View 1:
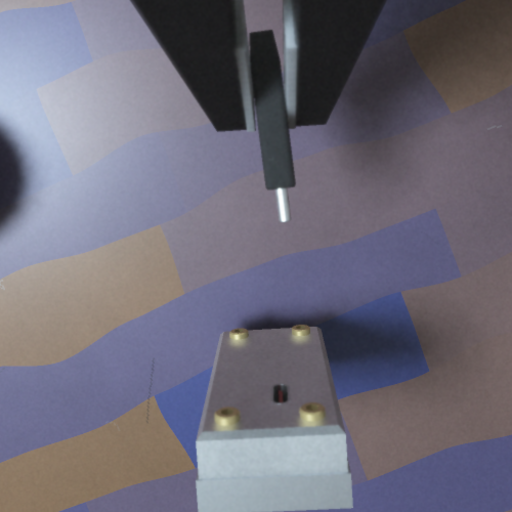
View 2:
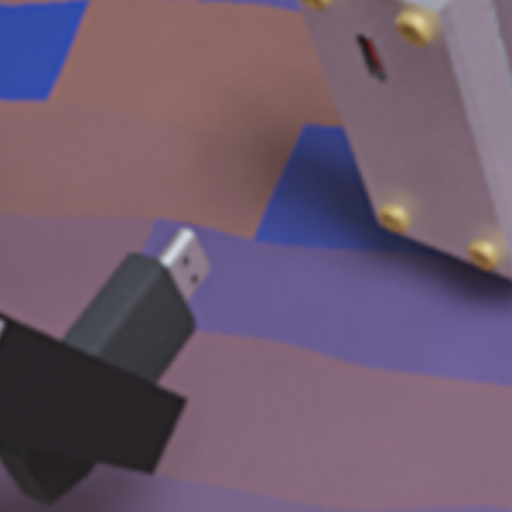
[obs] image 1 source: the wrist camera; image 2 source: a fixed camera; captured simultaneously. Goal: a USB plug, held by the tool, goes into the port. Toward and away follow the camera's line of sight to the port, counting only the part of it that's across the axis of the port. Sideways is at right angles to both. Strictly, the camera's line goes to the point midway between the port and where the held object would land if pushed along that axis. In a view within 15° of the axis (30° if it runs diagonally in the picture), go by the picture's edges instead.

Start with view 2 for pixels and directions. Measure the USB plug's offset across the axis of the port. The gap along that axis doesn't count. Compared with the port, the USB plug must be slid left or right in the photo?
Right

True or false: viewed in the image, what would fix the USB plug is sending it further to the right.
True

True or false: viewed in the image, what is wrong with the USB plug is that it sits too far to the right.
False

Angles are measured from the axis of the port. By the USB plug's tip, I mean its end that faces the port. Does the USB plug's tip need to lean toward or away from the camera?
It needs to lean toward the camera.

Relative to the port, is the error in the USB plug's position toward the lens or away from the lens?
Away from the lens

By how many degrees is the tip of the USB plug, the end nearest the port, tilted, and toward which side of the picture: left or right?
3° to the left

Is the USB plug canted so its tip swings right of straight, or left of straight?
Left
